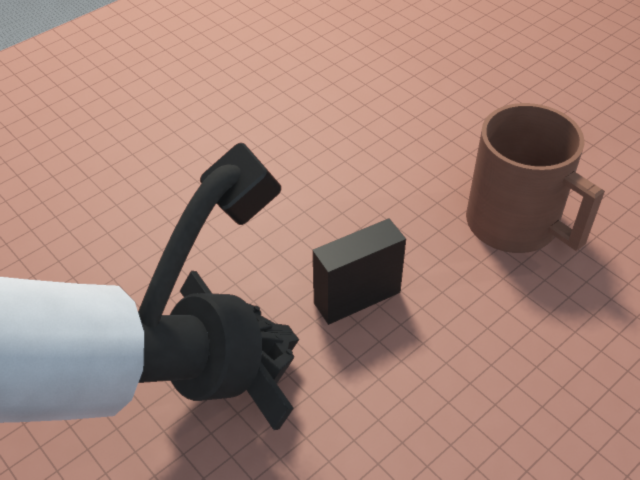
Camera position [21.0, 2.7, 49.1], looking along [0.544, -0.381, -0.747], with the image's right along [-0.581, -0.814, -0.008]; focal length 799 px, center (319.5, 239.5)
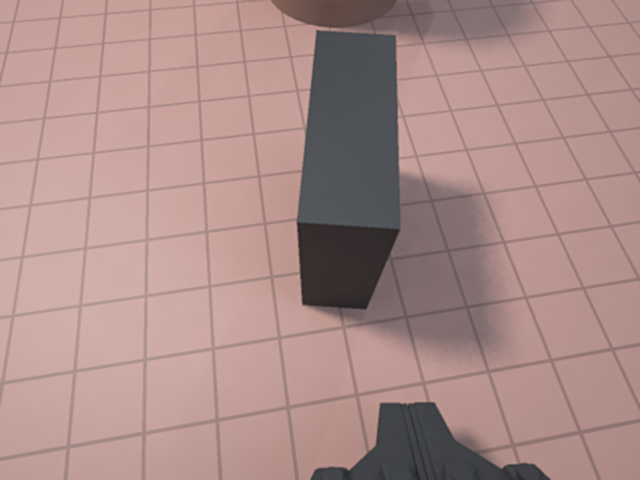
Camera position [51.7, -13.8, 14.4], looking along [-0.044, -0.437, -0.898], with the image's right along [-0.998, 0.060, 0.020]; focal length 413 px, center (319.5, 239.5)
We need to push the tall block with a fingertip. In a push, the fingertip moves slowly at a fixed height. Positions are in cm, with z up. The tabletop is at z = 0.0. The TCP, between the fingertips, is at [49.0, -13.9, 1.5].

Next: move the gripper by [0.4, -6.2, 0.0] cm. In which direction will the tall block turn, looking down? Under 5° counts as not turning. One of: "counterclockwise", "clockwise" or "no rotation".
counterclockwise
